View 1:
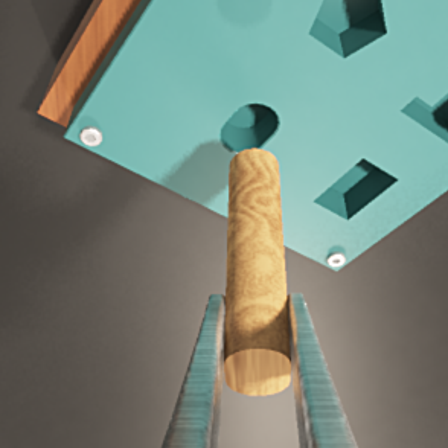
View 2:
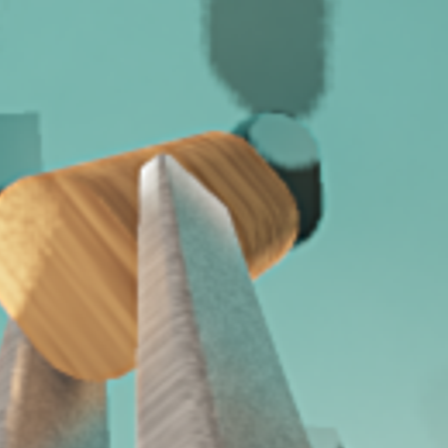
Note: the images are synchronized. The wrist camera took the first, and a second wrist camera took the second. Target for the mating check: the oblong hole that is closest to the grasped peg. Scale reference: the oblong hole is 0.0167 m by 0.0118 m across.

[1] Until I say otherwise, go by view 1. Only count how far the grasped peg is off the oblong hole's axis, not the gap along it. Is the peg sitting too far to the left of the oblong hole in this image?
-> No
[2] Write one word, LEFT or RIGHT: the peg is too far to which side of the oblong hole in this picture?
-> RIGHT
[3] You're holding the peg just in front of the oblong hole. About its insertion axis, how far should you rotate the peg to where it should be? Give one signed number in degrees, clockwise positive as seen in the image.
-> +37°
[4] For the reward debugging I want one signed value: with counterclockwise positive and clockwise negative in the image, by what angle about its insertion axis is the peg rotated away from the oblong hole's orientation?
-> 37°
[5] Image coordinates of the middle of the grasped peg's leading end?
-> (254, 175)
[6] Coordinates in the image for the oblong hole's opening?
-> (249, 130)
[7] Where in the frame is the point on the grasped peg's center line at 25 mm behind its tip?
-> (255, 258)
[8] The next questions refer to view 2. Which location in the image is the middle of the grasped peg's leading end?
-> (231, 200)
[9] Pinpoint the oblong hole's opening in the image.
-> (272, 181)
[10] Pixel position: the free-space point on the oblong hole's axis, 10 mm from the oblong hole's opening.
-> (253, 190)
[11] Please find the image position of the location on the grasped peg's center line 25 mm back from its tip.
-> (167, 230)
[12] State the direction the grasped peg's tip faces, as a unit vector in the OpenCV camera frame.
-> [0.35, 0.03, 0.94]
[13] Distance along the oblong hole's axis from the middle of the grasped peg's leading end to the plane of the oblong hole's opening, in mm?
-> 16.7 mm
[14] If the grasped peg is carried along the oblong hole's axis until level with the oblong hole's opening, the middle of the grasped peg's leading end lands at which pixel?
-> (264, 185)
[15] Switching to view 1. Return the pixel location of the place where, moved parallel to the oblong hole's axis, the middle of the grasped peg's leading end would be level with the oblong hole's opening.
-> (253, 130)
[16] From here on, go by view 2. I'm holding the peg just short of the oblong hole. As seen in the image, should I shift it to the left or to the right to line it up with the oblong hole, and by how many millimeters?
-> To the right, 1.0 mm
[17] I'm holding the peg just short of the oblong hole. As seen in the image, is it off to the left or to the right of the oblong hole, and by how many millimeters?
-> To the left, 1.0 mm
